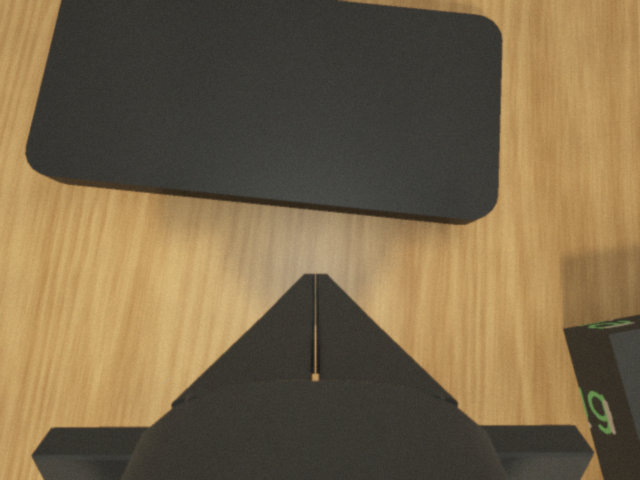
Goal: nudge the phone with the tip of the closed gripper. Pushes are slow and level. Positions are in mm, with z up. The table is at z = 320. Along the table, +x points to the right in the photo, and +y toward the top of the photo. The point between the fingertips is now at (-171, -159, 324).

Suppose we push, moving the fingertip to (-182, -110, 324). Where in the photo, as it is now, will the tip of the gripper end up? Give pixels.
(284, 145)

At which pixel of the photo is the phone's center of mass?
(273, 98)

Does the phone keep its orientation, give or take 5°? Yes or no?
Yes
